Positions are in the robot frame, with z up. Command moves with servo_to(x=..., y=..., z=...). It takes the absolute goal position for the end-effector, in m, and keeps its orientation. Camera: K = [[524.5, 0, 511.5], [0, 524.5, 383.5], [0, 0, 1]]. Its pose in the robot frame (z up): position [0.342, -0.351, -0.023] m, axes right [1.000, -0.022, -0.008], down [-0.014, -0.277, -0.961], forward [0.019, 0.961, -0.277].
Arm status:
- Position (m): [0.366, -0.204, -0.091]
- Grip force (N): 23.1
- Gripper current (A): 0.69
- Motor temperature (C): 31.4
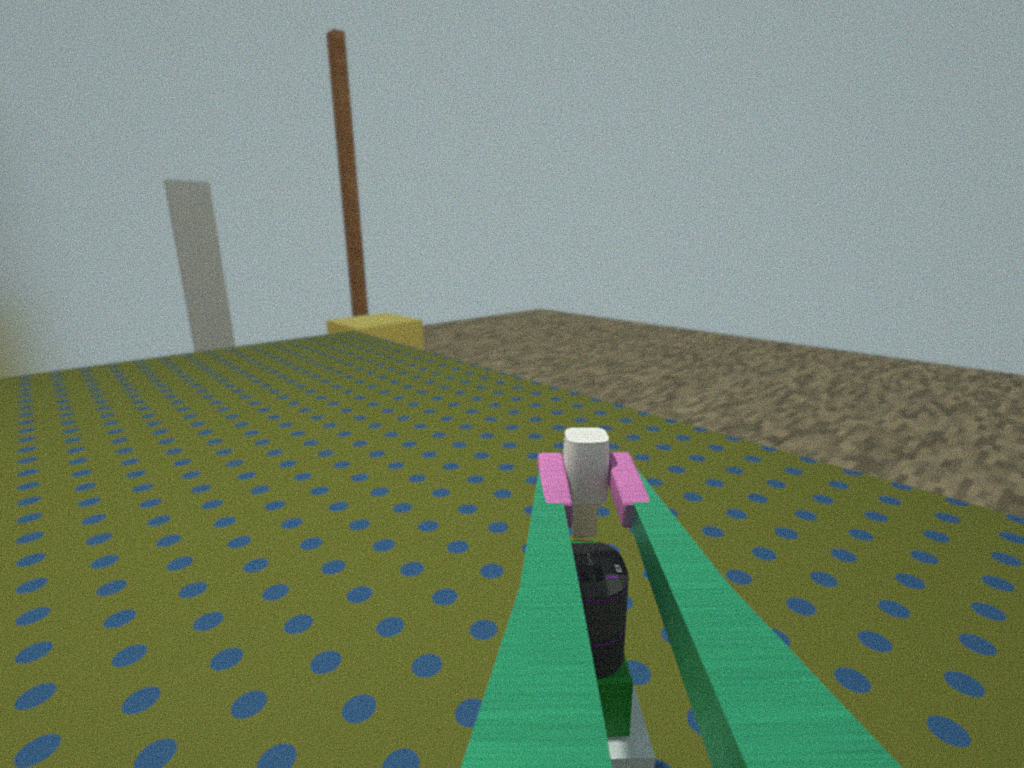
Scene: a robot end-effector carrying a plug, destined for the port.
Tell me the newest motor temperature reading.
31.4 C
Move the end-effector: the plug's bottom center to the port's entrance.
servo_to(x=0.368, y=-0.210, z=-0.102)
